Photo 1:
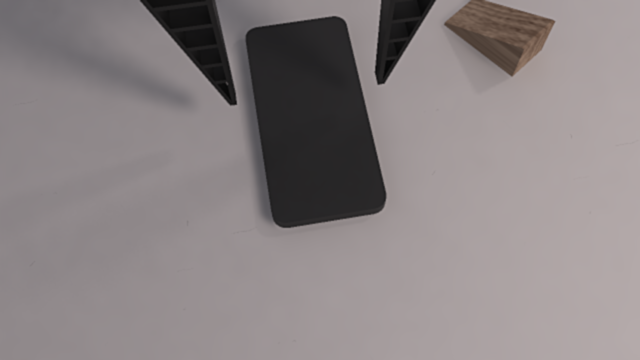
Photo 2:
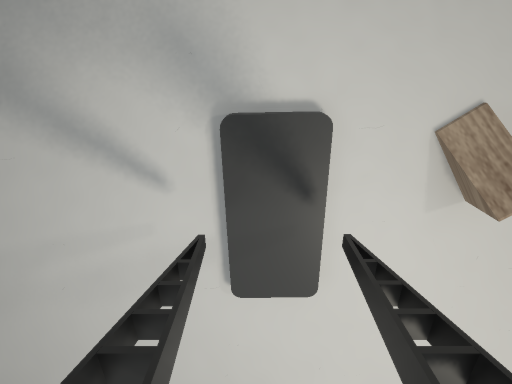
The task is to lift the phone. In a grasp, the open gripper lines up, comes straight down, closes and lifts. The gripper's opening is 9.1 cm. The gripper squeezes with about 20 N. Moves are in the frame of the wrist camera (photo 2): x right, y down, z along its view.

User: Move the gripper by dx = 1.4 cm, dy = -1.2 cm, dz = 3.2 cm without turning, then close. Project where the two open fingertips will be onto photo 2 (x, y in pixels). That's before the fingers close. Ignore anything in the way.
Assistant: (231, 218) and (347, 218)

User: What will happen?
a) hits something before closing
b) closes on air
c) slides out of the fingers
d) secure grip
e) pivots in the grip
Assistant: a

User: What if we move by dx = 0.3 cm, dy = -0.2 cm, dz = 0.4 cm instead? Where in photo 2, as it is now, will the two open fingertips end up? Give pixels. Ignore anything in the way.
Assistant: (211, 237) and (345, 236)
